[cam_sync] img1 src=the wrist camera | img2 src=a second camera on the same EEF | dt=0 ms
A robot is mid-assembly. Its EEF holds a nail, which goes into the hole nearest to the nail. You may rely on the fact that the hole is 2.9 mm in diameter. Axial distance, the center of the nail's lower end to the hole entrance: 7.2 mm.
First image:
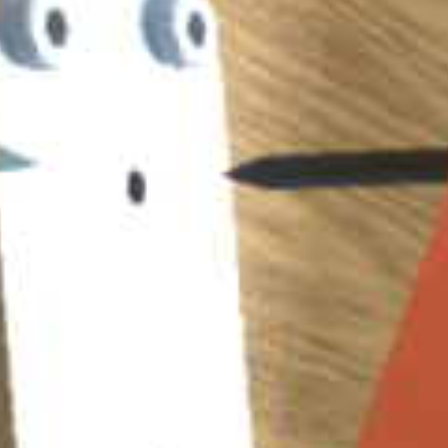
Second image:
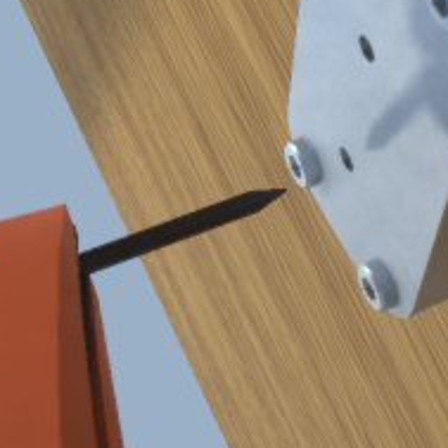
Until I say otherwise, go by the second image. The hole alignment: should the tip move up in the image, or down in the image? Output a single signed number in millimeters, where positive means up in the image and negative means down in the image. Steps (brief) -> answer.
Tip at (286, 189), hole at (346, 159)
Gap along the axis ≈ 7.2 mm
Pushed straight in, it lands at (347, 163)
Its miss has a component of 3.9 px down in the image
Scale that way ≈ 9.4 px/mm
Offset = 3.9 / 9.4 = 0.4 mm
Final answer: +0.4

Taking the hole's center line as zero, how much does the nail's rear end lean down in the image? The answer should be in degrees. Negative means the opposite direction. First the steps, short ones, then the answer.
Tip at (286, 189)
20 mm back along its center line: (110, 254)
If it were straight, that would be at (114, 264)
The difference has a component of 11.2 px up in the image
At about 9.55 px/mm, that's 11.2 / 9.55 = 1.2 mm
Its rear end leans asin(1.2 / 20) = 3° that way, so its tip points down in the image
Final answer: -3
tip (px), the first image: (220, 174)
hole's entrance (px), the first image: (136, 187)
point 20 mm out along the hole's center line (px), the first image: (384, 168)
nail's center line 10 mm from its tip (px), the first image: (349, 169)
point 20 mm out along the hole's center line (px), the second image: (175, 233)
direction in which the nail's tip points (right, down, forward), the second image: [0.93, -0.34, 0.11]
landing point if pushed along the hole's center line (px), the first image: (133, 181)

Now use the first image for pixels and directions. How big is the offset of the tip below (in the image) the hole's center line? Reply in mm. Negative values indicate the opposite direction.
-0.4

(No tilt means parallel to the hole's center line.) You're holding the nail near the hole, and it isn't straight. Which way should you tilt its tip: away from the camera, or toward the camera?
away

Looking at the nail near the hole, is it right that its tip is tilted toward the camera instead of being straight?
Yes
